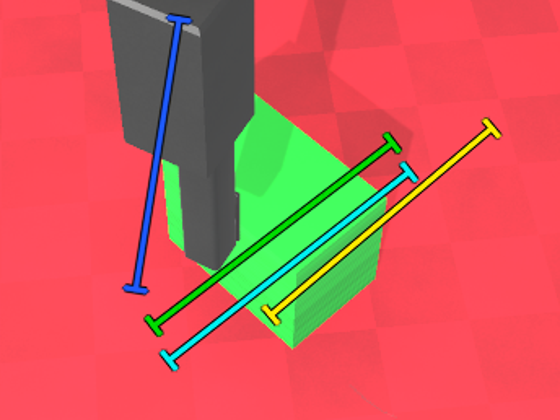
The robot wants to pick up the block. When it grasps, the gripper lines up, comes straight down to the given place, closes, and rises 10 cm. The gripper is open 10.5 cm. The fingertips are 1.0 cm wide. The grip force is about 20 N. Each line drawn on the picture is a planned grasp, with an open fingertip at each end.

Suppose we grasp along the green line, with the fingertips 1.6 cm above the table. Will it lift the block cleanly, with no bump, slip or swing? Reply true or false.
true
